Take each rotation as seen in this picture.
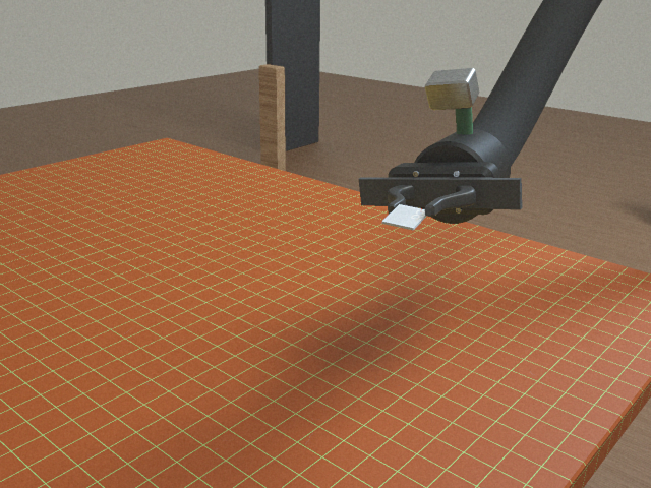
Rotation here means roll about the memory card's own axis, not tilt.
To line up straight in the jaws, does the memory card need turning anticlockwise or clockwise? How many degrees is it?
anticlockwise, 10°
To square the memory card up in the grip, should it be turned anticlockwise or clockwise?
anticlockwise
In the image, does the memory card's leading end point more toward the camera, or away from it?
toward
